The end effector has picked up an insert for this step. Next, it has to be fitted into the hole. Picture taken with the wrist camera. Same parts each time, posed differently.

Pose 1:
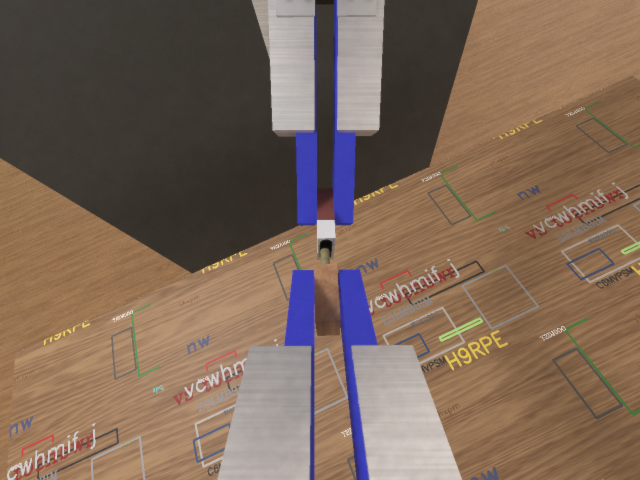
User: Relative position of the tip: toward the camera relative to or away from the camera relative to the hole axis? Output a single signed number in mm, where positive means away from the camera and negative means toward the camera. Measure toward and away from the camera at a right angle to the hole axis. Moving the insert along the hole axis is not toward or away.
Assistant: 0.3
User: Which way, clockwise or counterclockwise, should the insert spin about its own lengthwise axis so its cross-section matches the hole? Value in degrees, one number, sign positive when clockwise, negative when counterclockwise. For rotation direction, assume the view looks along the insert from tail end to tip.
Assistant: 3
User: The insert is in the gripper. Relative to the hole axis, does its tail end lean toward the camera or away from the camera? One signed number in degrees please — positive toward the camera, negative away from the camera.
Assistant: 2
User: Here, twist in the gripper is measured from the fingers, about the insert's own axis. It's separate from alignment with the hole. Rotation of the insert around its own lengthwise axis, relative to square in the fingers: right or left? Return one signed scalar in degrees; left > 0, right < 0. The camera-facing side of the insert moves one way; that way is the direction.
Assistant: 3
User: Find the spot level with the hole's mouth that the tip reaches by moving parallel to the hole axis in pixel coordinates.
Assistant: (324, 250)
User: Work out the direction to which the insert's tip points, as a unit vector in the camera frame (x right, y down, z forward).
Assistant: [-0.02, -0.83, 0.56]

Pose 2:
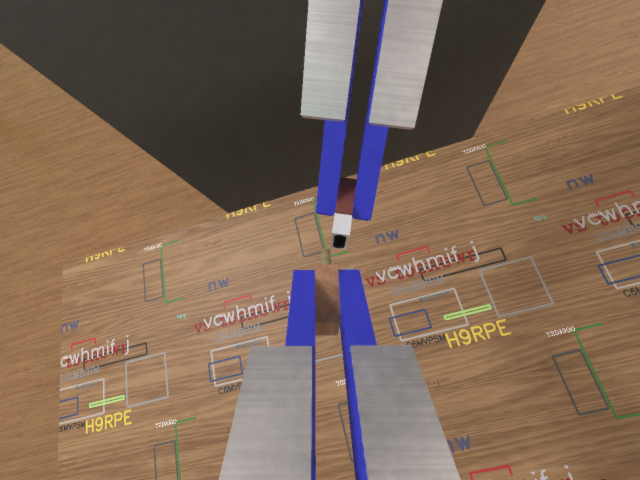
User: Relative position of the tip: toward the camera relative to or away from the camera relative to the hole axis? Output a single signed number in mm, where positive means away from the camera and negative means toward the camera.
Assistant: -1.3
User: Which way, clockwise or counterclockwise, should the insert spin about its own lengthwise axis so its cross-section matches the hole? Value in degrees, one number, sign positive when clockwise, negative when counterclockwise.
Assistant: 0
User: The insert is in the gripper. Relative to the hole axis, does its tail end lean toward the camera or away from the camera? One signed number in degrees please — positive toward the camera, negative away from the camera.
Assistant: 11
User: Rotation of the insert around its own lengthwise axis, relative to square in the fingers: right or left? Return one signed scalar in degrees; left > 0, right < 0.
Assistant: 0
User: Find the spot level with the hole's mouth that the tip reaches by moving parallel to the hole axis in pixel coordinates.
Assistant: (328, 239)
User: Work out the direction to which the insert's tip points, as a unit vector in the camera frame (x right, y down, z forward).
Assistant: [-0.01, -0.85, 0.53]

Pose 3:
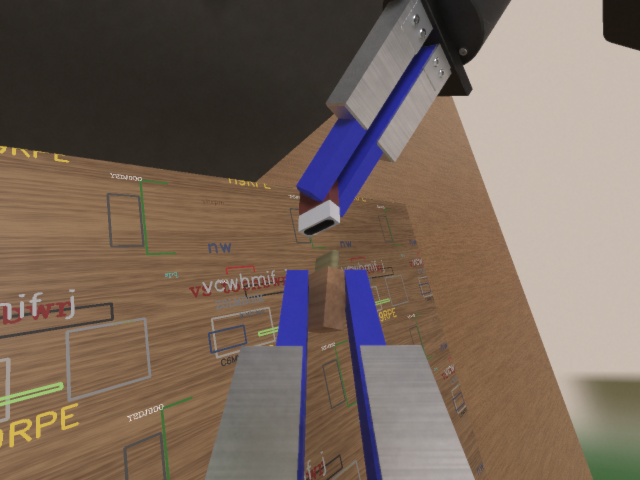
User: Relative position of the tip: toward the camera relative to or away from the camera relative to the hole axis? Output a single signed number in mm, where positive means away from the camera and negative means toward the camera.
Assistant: -2.9
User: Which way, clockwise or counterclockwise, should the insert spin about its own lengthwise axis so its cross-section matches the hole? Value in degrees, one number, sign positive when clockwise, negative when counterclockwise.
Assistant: 19
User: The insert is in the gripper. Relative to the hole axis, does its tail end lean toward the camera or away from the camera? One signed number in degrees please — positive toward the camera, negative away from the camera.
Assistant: -7
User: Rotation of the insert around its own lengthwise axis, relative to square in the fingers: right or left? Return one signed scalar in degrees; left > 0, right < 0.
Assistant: -30
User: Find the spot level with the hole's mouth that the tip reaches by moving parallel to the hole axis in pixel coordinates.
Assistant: (326, 224)
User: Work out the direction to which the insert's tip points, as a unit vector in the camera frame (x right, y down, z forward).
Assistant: [0.09, -0.90, 0.42]

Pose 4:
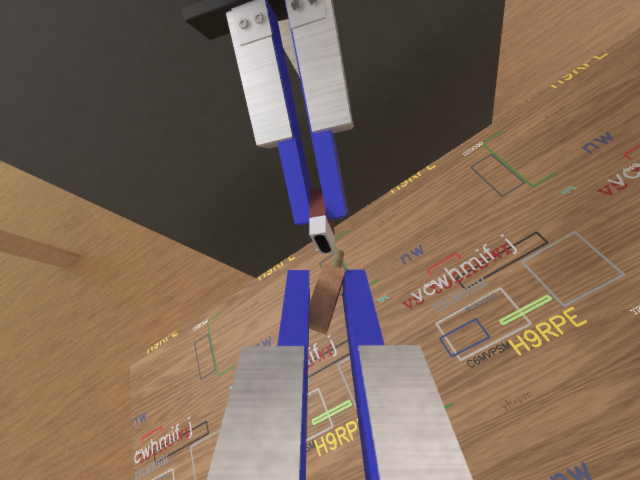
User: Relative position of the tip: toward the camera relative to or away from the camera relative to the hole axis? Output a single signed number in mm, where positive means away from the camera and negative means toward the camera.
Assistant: -7.6
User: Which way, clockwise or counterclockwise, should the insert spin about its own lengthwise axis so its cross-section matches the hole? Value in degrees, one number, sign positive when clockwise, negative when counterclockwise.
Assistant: -16
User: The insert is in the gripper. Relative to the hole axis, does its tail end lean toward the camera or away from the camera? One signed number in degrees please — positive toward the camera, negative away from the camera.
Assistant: -5
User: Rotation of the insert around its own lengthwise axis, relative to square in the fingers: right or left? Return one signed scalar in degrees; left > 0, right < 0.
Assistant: 1
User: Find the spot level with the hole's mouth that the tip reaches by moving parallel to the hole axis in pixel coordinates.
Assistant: (338, 236)
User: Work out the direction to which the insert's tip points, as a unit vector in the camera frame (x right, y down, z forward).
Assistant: [0.32, -0.85, 0.41]
